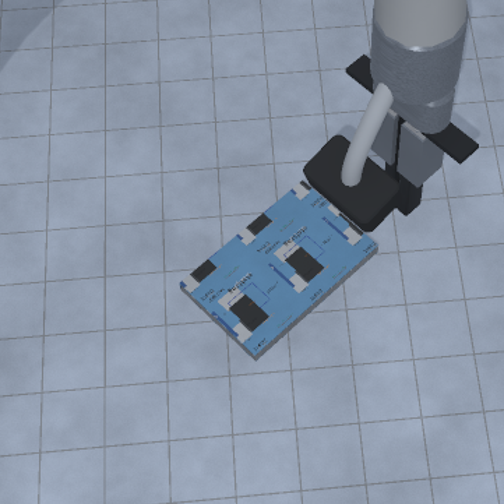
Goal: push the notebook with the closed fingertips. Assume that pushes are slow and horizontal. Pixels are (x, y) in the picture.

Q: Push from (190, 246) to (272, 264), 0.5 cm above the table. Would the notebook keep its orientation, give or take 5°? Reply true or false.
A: true
